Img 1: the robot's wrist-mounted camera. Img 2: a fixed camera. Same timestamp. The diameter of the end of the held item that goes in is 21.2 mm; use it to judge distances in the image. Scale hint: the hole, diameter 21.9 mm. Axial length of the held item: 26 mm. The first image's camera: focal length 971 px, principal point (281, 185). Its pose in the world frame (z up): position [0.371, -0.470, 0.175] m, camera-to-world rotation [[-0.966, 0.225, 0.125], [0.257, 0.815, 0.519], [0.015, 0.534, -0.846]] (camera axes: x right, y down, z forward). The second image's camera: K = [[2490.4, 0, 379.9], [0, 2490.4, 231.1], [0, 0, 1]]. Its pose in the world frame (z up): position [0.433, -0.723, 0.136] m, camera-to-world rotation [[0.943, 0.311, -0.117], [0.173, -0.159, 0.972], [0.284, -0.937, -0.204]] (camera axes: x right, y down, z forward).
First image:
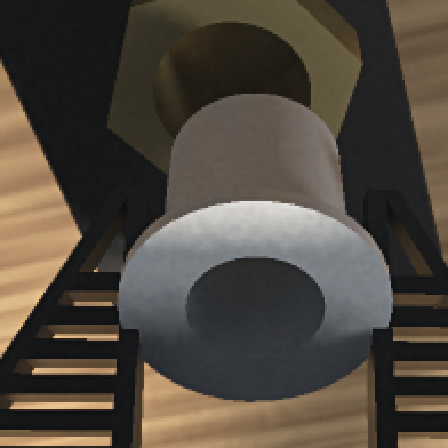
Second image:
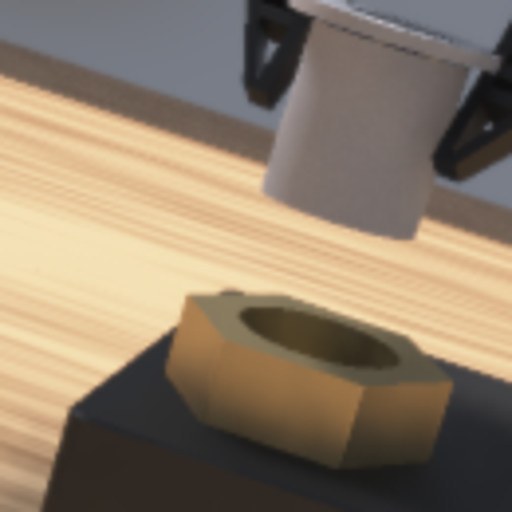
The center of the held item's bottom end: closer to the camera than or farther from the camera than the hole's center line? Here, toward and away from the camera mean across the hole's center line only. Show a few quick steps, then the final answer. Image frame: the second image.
The second image: leading end at (337, 213), hole at (319, 337)
The first image: leading end at (255, 165), hole at (232, 95)
Let g be the gap along the axis, d the offset away from the second image's camera, and s the offset to the right in the second image
s ≈ -2.3 mm
In the second image it looks 16.0 mm out along the axis: 0.97 g + 0.25 d = 16.0
In the first image it looks 8.5 mm out along the axis: 0.45 g + 0.79 d + 0.41 s = 8.5
Solving: g = 15.7 mm, d = 3.0 mm
Answer: farther

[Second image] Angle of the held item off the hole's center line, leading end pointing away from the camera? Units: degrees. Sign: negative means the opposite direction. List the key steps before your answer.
If it were straight, the held item would be seen about 78° from end-on
It's seen about 82° from end-on
Its back end leans 82 - 78 = 4° farther from the camera, so its leading end points closer to the camera
Answer: -4

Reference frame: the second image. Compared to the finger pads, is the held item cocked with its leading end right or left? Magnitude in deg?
right, 1 degree
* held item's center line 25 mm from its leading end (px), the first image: (255, 303)
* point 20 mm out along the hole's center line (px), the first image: (227, 171)
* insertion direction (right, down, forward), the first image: [-0.01, -0.53, 0.85]
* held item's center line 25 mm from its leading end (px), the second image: (396, 30)
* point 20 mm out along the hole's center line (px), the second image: (362, 192)
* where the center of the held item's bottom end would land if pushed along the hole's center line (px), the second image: (304, 326)
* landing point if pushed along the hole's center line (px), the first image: (256, 107)
